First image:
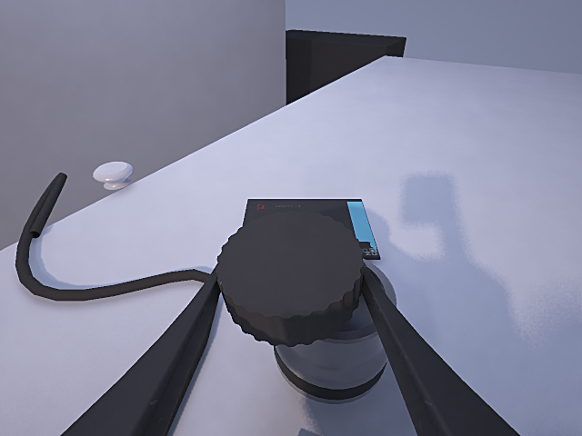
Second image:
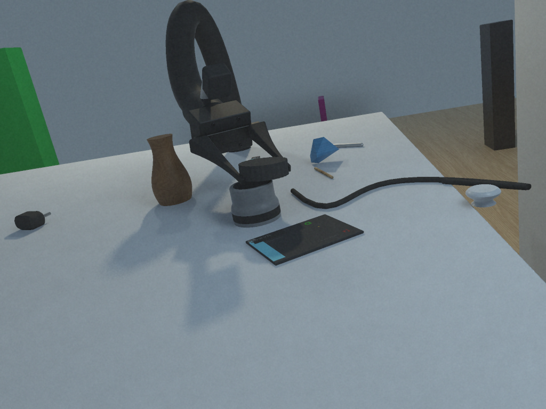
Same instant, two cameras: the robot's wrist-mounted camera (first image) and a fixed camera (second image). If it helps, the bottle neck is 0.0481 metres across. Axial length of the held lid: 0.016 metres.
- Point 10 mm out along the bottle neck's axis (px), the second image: (248,174)
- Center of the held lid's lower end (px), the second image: (264,176)
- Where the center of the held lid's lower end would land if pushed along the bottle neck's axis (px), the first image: (292,289)
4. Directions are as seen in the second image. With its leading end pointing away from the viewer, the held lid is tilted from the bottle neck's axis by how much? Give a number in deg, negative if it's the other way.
-3.3
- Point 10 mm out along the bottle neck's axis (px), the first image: (338,271)
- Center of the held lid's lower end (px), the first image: (292,283)
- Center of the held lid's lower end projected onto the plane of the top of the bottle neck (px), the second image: (265,179)
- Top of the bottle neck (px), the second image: (250,183)
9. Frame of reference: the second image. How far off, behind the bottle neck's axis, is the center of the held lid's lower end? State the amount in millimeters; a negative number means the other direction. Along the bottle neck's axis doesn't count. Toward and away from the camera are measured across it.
6.7
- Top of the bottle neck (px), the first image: (336,288)
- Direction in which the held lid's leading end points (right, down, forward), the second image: [0.11, 0.96, 0.24]
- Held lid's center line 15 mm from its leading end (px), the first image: (289,257)
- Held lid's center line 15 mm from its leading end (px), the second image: (262,162)
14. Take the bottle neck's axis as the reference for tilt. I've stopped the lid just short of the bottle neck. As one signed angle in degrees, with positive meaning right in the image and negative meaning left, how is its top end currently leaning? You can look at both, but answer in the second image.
4.0°
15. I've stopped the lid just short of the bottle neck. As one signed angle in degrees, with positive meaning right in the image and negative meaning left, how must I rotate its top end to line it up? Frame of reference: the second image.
-4.0°
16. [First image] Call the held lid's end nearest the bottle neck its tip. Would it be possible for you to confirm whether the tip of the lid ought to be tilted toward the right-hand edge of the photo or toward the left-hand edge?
It ought to be tilted toward the left-hand edge.
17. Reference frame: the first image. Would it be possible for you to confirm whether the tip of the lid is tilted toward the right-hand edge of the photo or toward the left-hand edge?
It is tilted toward the right-hand edge.
